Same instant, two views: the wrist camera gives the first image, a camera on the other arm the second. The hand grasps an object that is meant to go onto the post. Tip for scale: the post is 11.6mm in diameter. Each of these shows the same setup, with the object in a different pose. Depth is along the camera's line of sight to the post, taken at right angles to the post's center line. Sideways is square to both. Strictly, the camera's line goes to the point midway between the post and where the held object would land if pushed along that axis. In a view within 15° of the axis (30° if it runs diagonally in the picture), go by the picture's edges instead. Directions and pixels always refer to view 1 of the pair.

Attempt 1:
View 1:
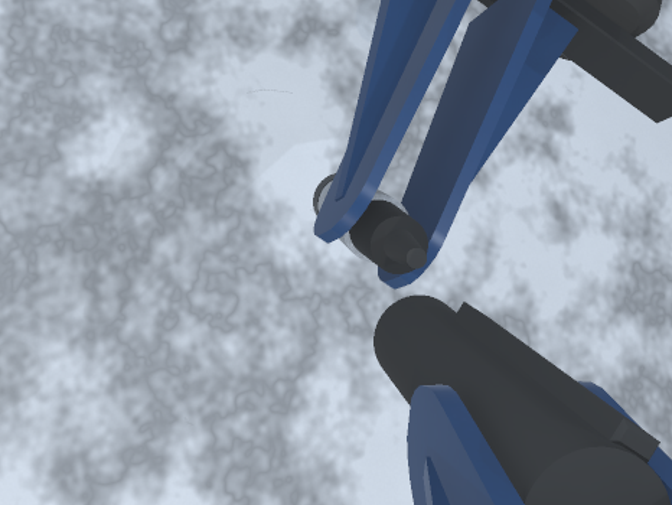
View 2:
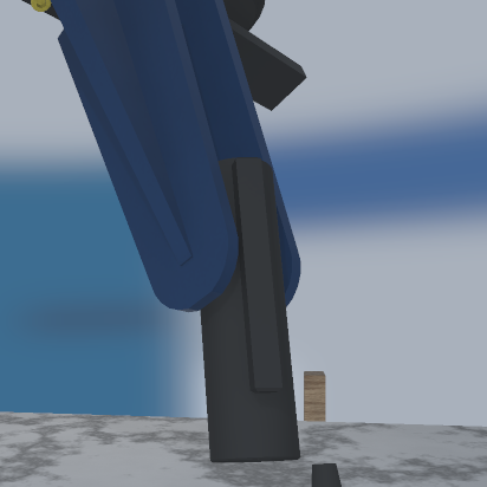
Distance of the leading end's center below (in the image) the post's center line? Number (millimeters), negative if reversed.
13

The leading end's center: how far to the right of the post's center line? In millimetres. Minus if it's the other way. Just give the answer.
0

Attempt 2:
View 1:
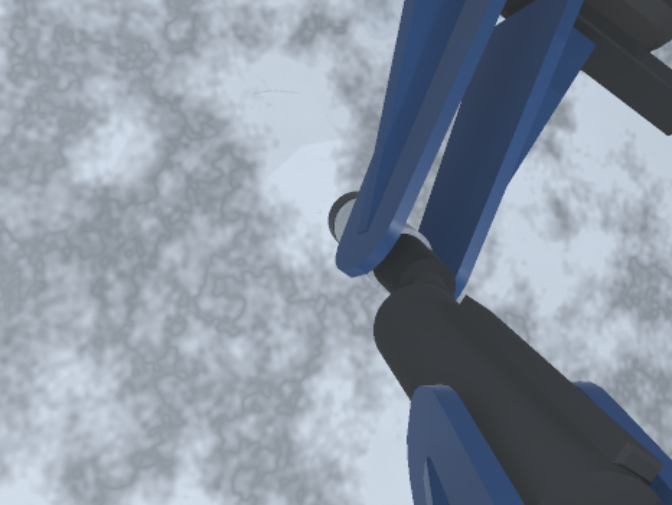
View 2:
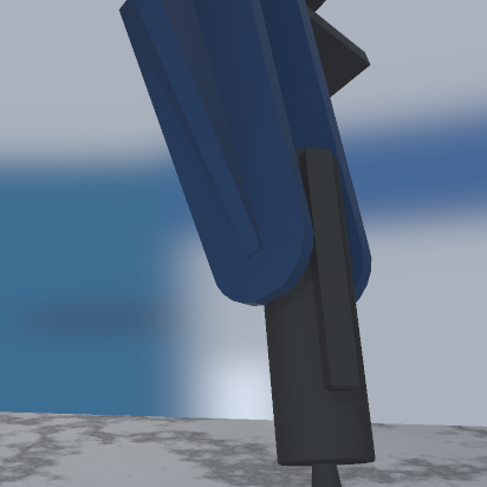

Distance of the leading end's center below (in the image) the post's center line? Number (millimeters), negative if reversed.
3

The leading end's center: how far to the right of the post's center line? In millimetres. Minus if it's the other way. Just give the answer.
-5

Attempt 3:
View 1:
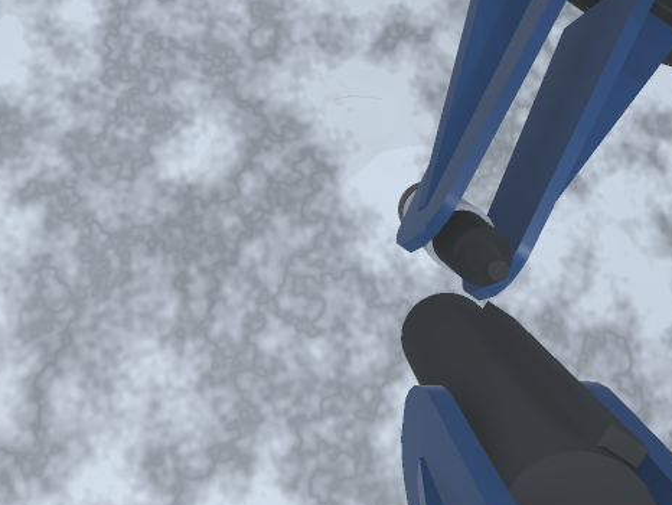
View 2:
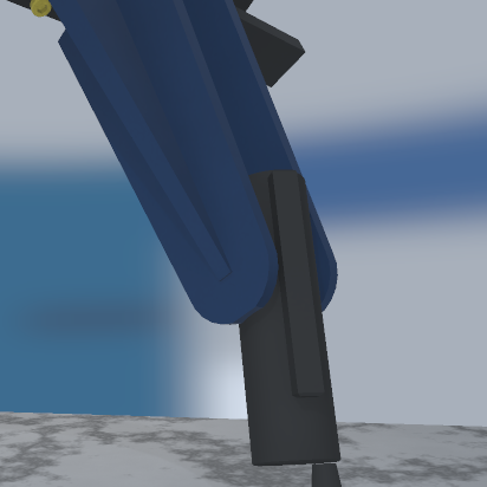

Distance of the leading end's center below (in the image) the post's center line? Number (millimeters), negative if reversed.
11

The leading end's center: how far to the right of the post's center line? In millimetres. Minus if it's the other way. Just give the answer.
-8

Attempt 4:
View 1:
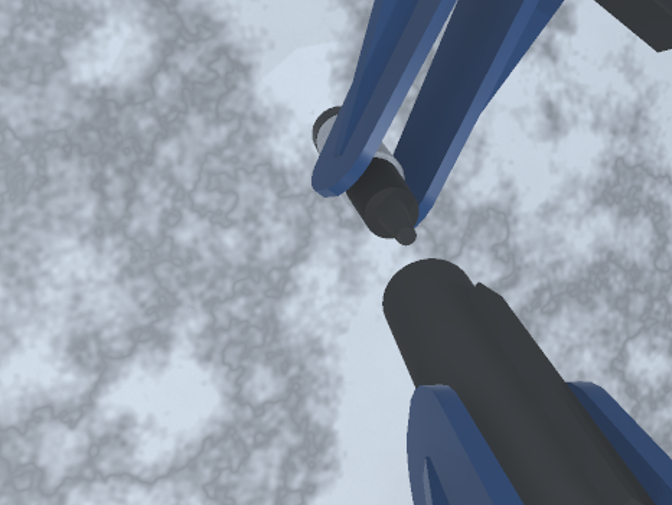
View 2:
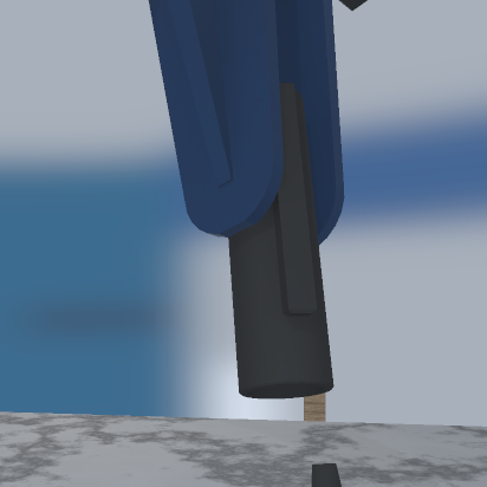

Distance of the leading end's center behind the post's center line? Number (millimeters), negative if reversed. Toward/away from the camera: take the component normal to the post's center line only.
5

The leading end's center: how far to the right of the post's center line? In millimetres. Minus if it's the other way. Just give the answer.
-3
